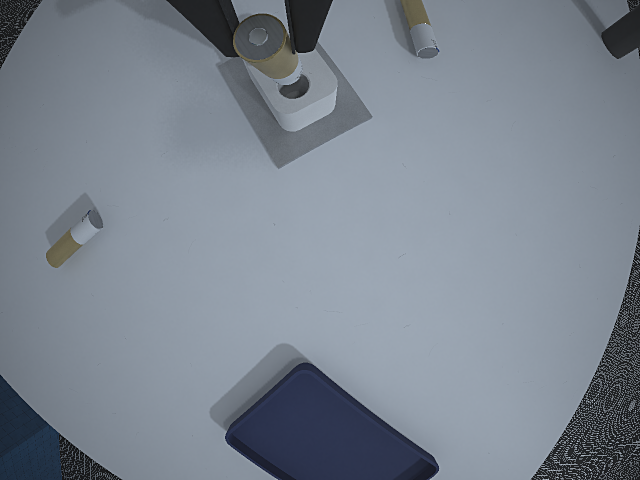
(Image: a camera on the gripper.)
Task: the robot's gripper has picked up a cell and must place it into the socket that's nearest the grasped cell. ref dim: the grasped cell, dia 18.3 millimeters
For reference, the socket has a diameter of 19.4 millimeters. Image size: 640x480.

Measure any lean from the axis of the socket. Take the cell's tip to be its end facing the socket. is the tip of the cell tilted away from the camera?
yes
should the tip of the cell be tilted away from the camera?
no
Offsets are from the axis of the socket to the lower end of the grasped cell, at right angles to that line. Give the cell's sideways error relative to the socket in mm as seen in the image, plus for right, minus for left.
-2.6 mm
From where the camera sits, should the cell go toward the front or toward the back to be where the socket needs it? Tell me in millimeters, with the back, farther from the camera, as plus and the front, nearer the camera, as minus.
+3.8 mm
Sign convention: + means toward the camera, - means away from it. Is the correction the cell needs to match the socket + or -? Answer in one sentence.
The correction is -.
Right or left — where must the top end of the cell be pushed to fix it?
It must be pushed to the right.
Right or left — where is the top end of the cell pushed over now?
It is pushed over to the left.
